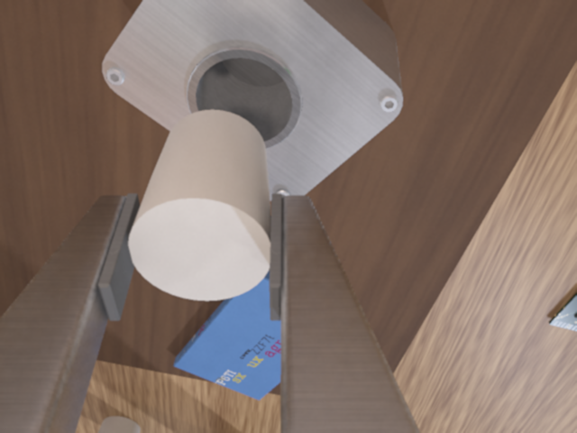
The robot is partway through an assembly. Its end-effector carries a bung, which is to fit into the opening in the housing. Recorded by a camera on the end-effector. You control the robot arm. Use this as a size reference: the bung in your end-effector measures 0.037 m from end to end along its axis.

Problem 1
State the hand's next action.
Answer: Tilt the bung's back end 5 degrees to the left, pivoting on its leading end. Shift the bung 0.33 cm to the right and 0.07 cm away from the viewer. Then slide it straight in.
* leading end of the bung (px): (216, 153)
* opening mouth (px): (243, 103)
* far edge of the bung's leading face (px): (205, 190)
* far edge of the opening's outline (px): (232, 141)
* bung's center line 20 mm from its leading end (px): (208, 202)
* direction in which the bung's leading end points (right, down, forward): [0.00, -0.66, 0.75]
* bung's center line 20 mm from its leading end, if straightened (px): (201, 202)
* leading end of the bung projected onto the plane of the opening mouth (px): (234, 97)
